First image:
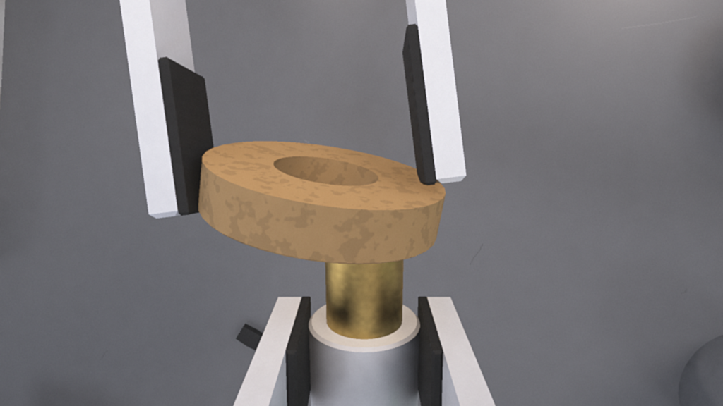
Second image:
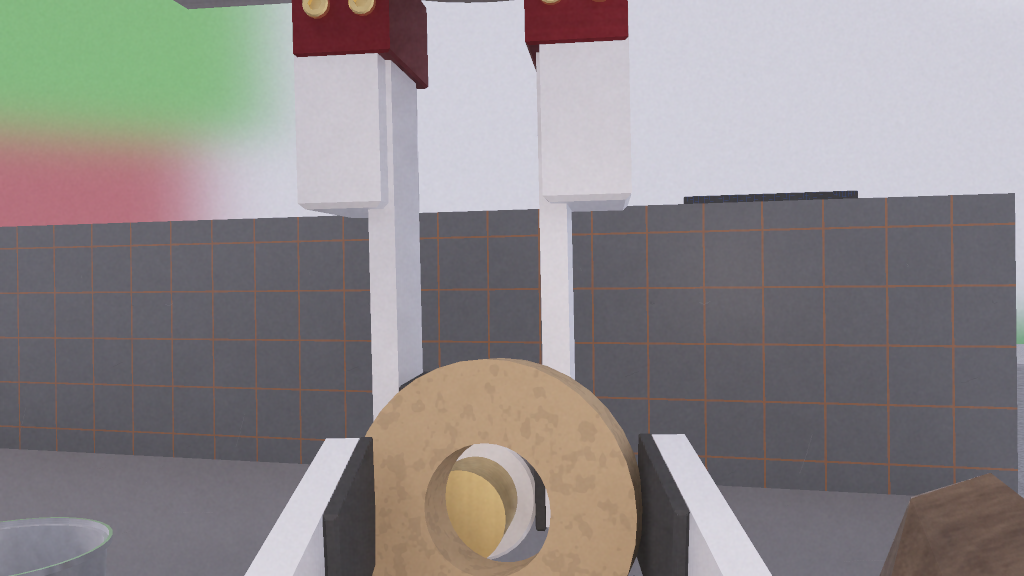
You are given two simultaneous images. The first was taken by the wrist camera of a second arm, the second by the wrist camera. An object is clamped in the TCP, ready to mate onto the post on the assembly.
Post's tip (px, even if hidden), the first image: (364, 239)
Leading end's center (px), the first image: (319, 216)
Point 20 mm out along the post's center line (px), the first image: (364, 135)
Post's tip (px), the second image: (458, 518)
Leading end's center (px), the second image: (503, 499)
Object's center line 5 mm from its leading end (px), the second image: (493, 505)
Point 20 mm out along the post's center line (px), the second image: (431, 549)
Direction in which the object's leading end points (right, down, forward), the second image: [0.27, 0.07, 0.96]
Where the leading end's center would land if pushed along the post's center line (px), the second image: (508, 491)
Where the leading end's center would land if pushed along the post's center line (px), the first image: (320, 248)

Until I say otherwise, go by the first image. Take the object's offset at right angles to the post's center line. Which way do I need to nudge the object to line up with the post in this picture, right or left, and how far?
Right, 8.2 mm

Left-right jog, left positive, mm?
-8.2 mm

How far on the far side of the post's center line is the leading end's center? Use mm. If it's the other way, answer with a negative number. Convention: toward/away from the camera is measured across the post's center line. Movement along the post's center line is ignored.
-3.9

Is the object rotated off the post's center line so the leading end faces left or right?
Left

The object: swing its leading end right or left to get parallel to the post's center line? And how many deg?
9° right

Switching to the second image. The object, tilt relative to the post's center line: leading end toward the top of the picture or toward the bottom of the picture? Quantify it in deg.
0°

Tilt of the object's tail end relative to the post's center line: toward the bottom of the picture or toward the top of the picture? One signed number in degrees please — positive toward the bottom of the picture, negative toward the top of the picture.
0

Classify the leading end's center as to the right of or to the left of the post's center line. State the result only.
Right

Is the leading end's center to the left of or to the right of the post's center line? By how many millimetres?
8.0 mm right
